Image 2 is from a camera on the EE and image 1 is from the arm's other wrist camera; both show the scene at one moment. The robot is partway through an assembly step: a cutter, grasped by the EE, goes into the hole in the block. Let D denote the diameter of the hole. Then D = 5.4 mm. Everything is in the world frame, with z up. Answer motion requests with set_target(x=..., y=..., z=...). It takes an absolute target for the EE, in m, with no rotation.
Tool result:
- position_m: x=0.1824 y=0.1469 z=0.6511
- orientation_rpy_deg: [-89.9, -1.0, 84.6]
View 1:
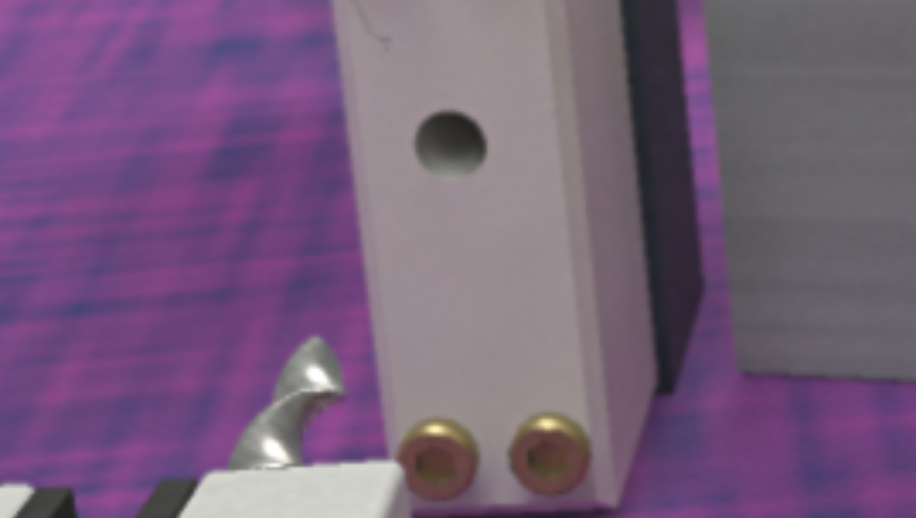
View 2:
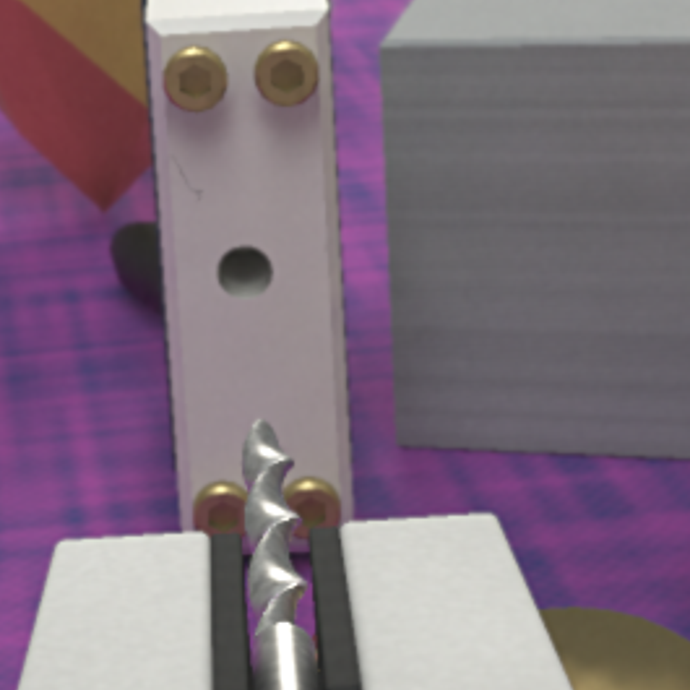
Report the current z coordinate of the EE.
0.6511 m
